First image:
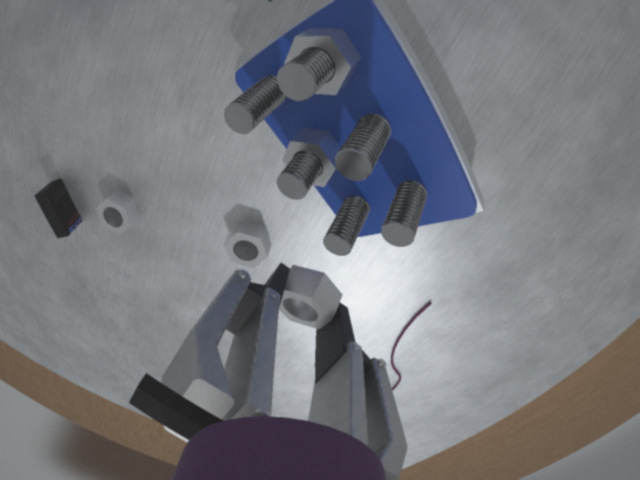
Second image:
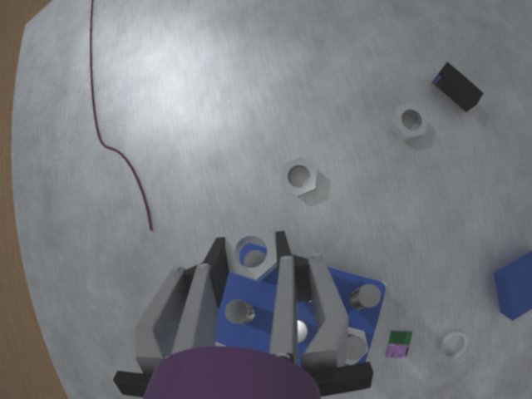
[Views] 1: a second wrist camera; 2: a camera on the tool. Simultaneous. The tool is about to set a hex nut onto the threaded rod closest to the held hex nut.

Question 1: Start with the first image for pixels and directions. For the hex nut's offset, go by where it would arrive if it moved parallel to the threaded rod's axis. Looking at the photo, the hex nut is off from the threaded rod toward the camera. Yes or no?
Yes
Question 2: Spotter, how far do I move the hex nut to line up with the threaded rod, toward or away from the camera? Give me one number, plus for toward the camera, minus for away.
-5 mm
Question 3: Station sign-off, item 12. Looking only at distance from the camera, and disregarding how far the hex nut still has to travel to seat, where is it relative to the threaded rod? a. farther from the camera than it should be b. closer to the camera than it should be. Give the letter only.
b
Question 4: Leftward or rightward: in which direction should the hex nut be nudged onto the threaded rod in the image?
Rightward
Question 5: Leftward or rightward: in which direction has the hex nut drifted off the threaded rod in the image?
Leftward
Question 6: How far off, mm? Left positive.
2 mm
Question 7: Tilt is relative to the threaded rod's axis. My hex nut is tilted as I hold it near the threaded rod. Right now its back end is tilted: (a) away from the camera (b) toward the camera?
b
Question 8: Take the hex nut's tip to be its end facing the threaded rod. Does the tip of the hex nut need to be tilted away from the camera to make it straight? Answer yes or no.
no
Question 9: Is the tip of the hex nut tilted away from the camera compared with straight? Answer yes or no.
yes
